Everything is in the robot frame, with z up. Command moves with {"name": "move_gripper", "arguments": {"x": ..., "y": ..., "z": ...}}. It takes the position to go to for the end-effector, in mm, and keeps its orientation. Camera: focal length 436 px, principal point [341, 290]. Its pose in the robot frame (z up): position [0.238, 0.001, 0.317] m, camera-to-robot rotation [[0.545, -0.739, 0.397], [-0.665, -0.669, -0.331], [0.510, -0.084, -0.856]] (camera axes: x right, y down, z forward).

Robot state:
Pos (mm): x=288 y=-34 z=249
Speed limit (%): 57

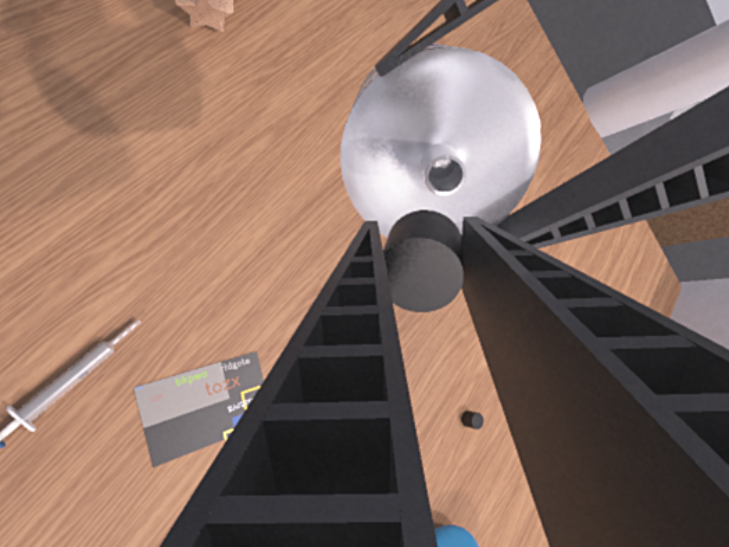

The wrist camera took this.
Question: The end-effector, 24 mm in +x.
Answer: {"name": "move_gripper", "arguments": {"x": 312, "y": -34, "z": 249}}
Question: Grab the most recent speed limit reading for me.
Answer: 57%
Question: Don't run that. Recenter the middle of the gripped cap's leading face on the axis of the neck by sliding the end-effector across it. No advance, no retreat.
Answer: {"name": "move_gripper", "arguments": {"x": 295, "y": -33, "z": 257}}
